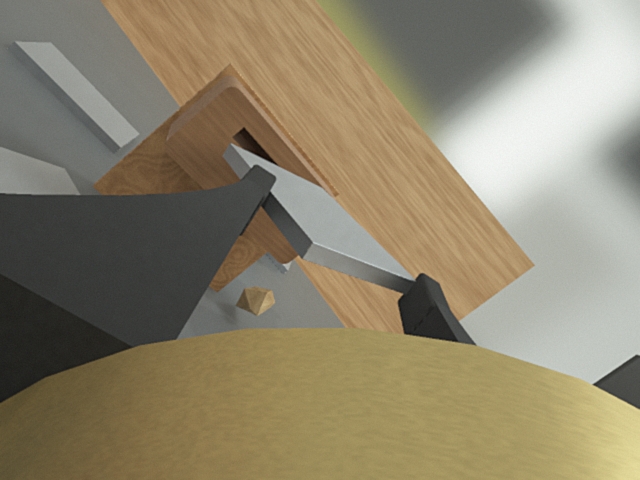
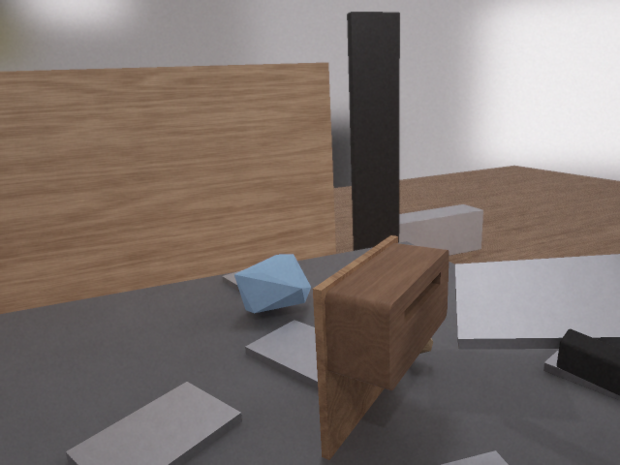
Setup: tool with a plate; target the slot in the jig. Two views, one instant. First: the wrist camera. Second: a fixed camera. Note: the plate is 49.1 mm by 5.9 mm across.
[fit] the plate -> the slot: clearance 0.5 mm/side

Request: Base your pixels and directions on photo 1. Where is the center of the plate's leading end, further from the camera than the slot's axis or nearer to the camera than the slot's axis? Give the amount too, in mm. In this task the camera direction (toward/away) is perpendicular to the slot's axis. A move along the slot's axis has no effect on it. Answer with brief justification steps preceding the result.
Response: Photo 1: leading end at [276, 173], slot at [275, 174]
Photo 2: leading end at [456, 303], slot at [424, 296]
Let g be the gap along the axis, d the offset away from photo 1's camera, and s the offset to the right in photo 1
s ≈ 0.2 mm
In photo 1 it looks -0.4 mm out along the axis: 0.34 g + 0.94 d = -0.4
In photo 2 it looks 14.2 mm out along the axis: 0.96 g + 0.29 d - 0.02 s = 14.2
Solving: g = 16.8 mm, d = -6.5 mm
=> Nearer, 6.5 mm
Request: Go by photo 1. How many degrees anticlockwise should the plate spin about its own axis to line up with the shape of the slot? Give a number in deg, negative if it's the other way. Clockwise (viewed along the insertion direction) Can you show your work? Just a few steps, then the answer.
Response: Across its leading end, its midline runs from [272, 178] to [279, 167]
Matched to the slot, that would run from [270, 177] to [281, 168]
So it's rolled about 18° anticlockwise
=> -18
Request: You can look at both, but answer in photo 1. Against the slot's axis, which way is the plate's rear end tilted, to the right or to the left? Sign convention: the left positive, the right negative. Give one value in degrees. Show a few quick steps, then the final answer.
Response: Leading end at [276, 173]
50 mm back along its center line: [332, 234]
If it were straight, that would be at [294, 223]
The difference has a component of 32.4 px to the right
At about 3.01 px/mm, that's 32.4 / 3.01 = 10.8 mm
Its rear end leans asin(10.8 / 50) = 12° that way, so its leading end points to the left
=> -12
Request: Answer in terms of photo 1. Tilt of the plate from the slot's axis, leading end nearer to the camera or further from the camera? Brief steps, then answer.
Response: Leading end at [276, 173]
50 mm back along its center line: [332, 234]
If it were straight, that would be at [294, 223]
The difference has a component of 26.8 px further from the camera
At about 2.67 px/mm, that's 26.8 / 2.67 = 10.0 mm
Its rear end leans asin(10.0 / 50) = 12° that way, so its leading end points nearer to the camera
=> Nearer
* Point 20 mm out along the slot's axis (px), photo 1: [281, 189]
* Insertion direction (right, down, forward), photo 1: [-0.21, -0.45, 0.87]
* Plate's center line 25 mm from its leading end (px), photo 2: [517, 300]
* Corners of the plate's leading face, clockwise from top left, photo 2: [454, 264], [455, 273], [458, 349], [457, 339]
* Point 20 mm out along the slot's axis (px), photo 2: [467, 304]
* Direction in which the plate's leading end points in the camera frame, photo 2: [-0.94, 0.09, 0.33]
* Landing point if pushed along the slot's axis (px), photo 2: [419, 296]
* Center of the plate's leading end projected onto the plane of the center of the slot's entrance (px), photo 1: [271, 160]
